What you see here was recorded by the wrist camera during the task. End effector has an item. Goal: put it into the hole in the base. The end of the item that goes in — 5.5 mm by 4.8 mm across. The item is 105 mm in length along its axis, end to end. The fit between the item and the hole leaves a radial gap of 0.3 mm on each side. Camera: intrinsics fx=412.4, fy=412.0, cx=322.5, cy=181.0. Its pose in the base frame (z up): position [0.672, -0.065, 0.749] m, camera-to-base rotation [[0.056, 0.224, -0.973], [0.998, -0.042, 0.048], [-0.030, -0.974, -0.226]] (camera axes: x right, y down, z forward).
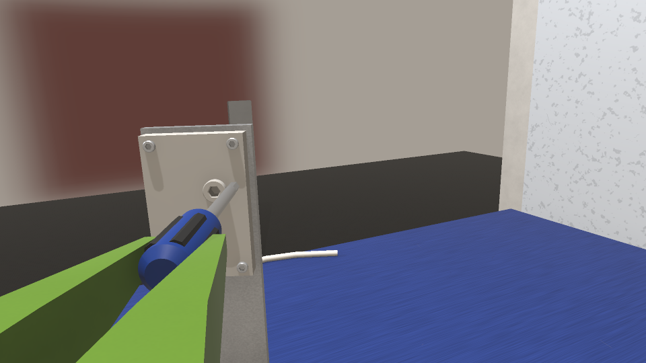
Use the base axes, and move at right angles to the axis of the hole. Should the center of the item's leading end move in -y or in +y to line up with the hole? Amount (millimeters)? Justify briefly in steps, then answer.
Move right ≈ -11.3 mm, along [0.04, 1.00, -0.03]
Move down in the image ≈ 3.5 mm, along [0.00, -0.03, -1.00]
y: -11.3 × 1.0 + 3.5 × -0.03 = -11.4 mm
So: -y, 11.4 mm
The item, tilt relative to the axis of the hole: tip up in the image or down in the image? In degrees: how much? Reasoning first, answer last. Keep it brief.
Tip at [234, 186]
50 mm back along its center line: [211, 215]
If it were straight, that would be at [211, 215]
The difference has a component of 0.0 px down in the image
At about 2.34 px/mm, that's 0.0 / 2.34 = 0.0 mm
Its back end leans asin(0.0 / 50) = 0° that way
So: 0 degrees
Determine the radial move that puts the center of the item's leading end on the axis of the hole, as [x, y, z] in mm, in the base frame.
[-0.4, -11.4, -3.2]
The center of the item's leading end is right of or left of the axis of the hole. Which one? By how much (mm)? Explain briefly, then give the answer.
Tip at [234, 186], hole at [214, 191]
Gap along the axis ≈ 2.2 mm
Pushed straight in, it lands at [235, 185]
Its miss has a component of 21.4 px right
Scale that way ≈ 1.89 px/mm
Offset = 21.4 / 1.89 = 11.3 mm
So: Right, 11.3 mm
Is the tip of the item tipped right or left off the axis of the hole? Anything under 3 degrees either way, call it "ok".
ok
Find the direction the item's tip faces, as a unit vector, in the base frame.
[-1.00, 0.04, 0.00]
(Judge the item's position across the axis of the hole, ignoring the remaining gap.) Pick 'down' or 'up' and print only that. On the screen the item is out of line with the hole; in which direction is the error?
up
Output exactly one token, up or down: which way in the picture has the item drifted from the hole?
up
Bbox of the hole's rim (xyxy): [208, 186, 219, 196]
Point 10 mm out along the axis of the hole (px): [209, 196]
